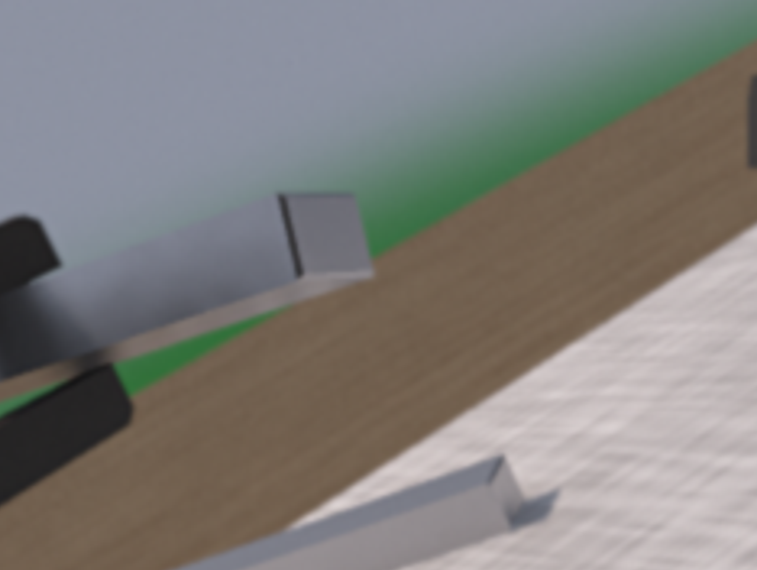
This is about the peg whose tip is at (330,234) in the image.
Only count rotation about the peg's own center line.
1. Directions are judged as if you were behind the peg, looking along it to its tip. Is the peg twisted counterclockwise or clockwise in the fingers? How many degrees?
counterclockwise, 21 degrees
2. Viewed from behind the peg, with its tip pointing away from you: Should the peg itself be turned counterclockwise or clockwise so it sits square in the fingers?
clockwise
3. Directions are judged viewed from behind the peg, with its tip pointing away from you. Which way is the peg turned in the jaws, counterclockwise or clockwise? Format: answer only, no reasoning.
counterclockwise
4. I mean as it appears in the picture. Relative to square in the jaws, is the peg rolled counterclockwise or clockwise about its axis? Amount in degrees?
clockwise, 21 degrees
